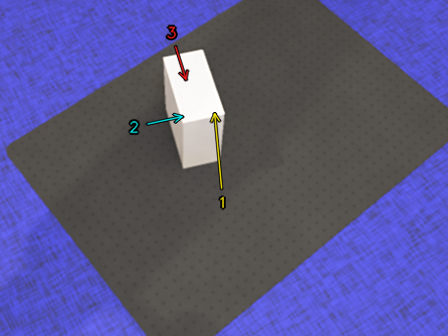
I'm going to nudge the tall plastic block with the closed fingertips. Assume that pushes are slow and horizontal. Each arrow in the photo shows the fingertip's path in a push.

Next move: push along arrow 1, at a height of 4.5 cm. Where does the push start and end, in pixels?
From (221, 188) to (214, 113)

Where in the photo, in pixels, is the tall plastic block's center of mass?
(192, 110)

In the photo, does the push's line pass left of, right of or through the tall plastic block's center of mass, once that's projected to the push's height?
Right of it

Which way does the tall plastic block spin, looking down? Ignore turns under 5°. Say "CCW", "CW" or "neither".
CCW
